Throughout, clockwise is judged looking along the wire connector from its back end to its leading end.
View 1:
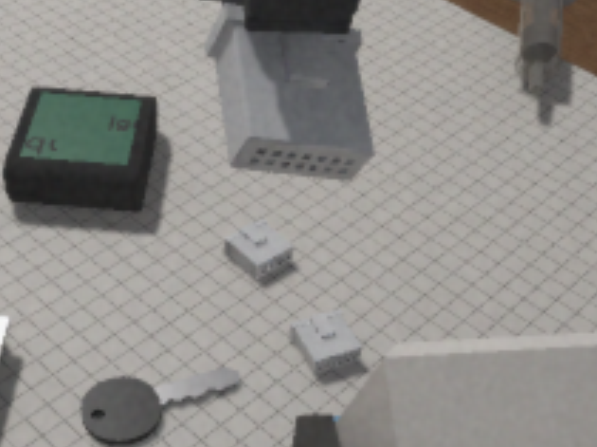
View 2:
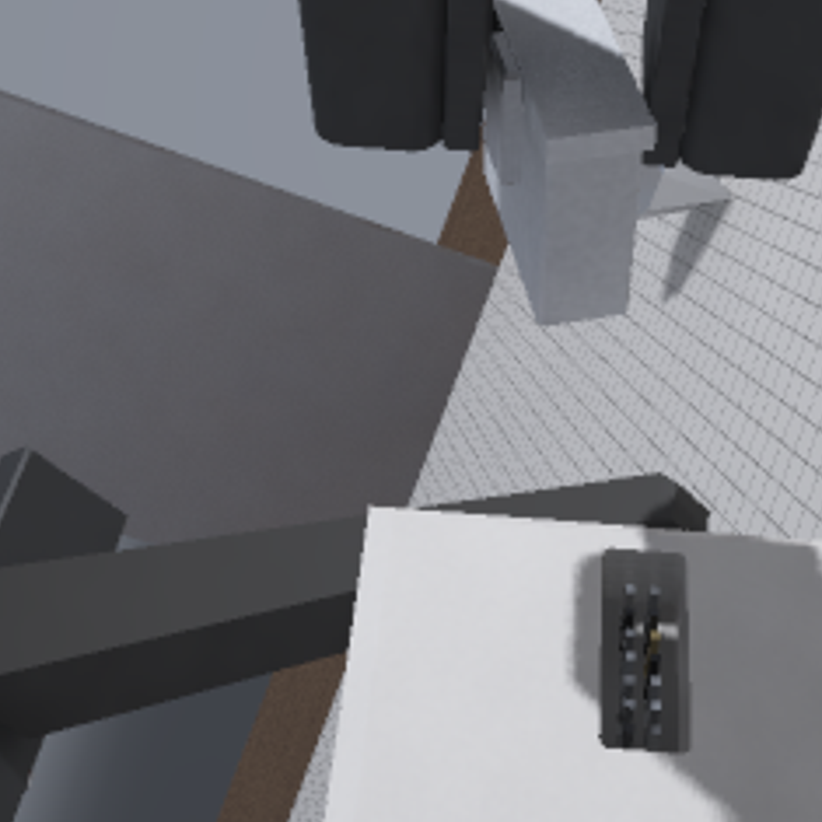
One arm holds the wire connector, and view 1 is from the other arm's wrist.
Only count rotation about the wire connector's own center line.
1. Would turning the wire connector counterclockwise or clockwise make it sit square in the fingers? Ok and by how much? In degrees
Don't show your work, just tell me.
clockwise, 17°
